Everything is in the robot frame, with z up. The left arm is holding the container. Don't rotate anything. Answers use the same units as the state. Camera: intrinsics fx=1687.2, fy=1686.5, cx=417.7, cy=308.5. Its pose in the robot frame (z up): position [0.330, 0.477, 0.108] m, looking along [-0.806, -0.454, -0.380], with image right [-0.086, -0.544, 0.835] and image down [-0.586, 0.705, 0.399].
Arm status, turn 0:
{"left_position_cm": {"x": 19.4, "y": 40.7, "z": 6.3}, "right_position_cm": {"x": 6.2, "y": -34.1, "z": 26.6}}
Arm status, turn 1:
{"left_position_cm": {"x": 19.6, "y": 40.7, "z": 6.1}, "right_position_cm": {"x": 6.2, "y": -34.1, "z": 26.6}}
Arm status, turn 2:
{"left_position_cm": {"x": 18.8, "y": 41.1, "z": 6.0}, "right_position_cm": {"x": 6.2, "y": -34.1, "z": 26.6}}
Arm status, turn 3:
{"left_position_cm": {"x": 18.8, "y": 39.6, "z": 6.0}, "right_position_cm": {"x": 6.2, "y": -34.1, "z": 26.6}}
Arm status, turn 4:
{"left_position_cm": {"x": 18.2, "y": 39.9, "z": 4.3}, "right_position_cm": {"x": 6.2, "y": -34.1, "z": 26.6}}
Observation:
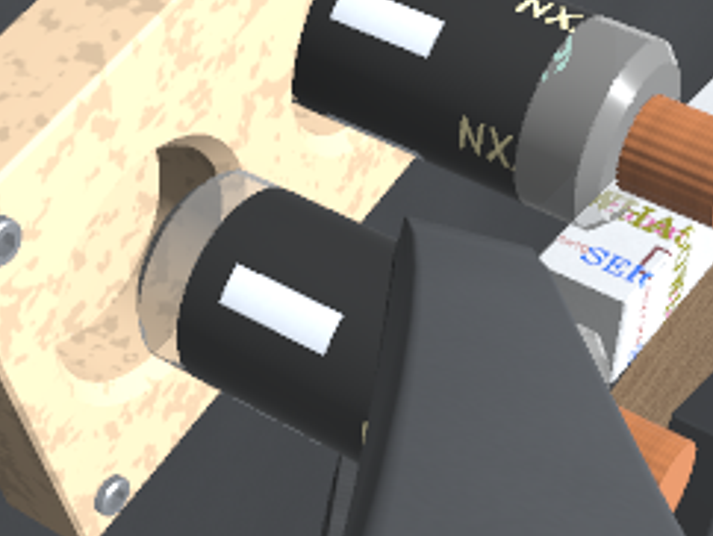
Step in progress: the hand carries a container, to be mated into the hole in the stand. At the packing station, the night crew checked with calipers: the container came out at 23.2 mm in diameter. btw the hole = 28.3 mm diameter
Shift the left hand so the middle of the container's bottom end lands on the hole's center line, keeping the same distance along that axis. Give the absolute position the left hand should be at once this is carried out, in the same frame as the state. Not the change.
{"x": 18.5, "y": 40.4, "z": 4.3}
